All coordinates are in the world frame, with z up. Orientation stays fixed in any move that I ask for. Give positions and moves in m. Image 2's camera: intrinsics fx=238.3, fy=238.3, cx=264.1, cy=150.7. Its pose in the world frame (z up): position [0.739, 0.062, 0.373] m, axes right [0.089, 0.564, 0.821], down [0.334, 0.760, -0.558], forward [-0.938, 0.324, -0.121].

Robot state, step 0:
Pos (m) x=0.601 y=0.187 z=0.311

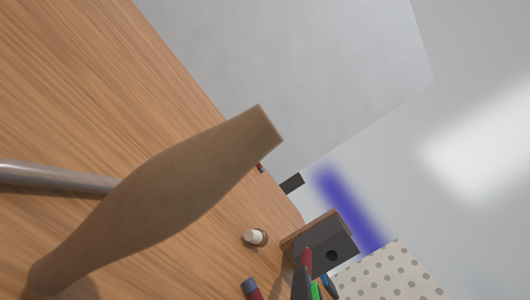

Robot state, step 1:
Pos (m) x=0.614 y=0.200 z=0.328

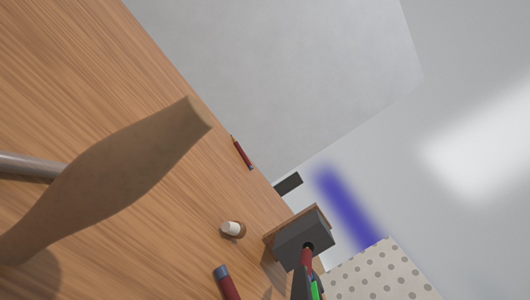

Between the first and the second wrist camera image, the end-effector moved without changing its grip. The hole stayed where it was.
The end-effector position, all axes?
x=0.614 y=0.200 z=0.328
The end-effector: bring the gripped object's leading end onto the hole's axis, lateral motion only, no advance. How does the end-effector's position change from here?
x=0.001 y=0.003 z=-0.001
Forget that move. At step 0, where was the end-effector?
x=0.601 y=0.187 z=0.311
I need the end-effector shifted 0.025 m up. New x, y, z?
x=0.614 y=0.200 z=0.353
